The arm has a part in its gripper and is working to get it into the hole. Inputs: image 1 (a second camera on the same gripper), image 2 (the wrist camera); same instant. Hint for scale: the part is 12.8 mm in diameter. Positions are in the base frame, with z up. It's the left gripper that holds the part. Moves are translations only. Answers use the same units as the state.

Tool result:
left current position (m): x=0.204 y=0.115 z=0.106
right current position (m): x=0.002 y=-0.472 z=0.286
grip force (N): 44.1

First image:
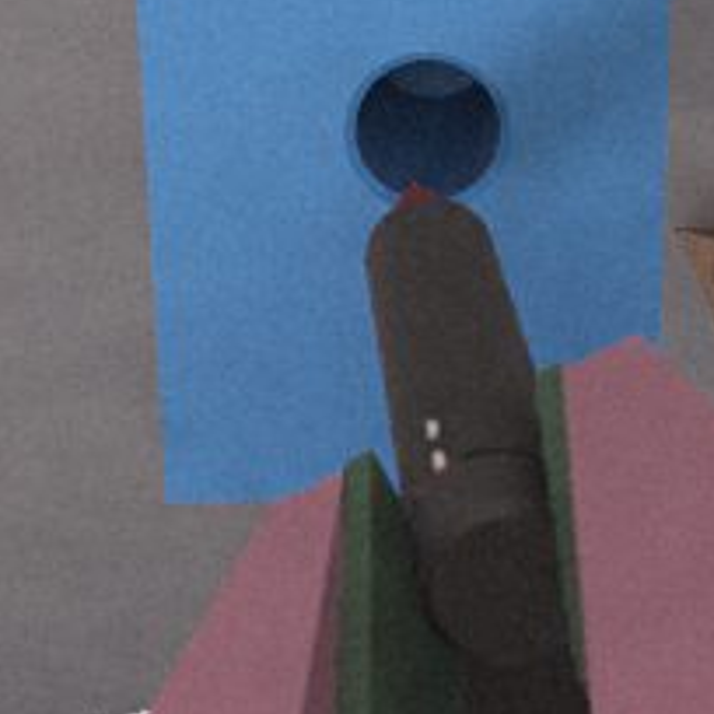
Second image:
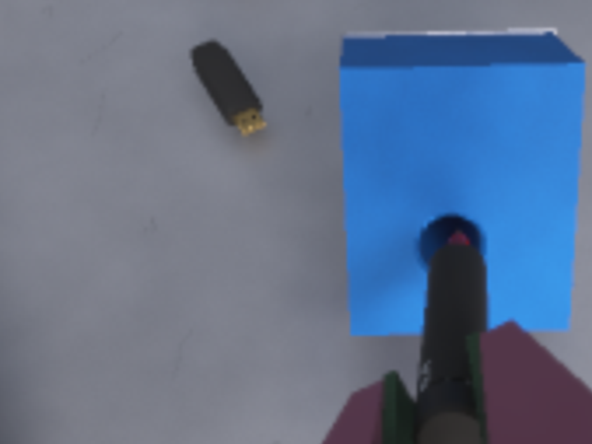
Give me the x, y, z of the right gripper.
x=0.002 y=-0.472 z=0.286
